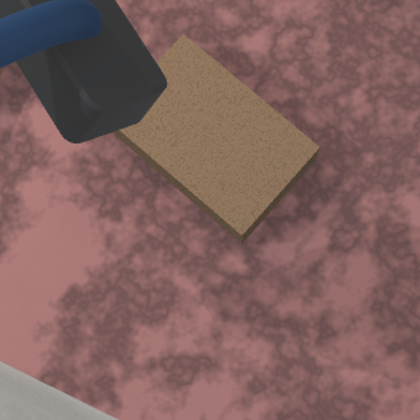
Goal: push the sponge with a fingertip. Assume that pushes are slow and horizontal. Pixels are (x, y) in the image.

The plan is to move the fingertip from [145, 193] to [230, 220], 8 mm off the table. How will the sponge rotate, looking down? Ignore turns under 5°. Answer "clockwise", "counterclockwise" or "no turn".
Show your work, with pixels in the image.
In the image, it goes mostly right.
The center of mass is at [212, 139].
The push's line passes below the center of mass.
Pushing right, below the center of mass, turns it counterclockwise.
Answer: counterclockwise
